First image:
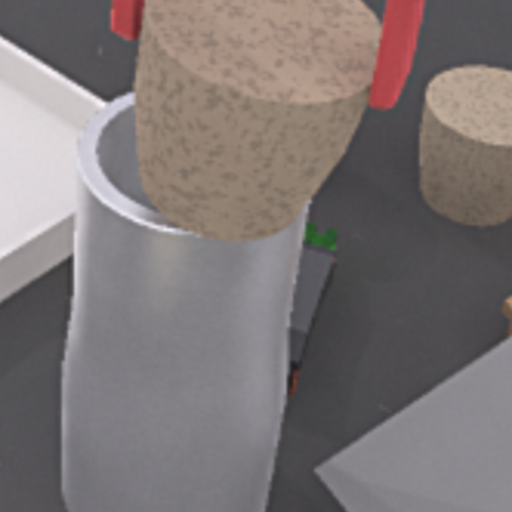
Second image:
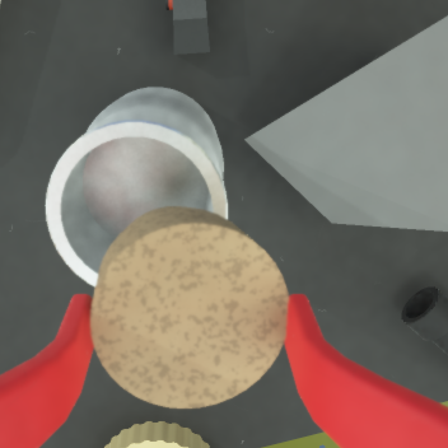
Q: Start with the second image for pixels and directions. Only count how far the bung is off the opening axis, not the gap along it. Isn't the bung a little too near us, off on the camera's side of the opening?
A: No

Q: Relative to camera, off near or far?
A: Far

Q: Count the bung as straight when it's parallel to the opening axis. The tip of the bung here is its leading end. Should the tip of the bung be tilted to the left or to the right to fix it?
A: The tip should be tilted to the right.

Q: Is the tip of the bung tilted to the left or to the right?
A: The tip is tilted to the left.

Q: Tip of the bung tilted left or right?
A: Left

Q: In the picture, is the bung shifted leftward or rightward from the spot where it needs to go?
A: It's shifted rightward.
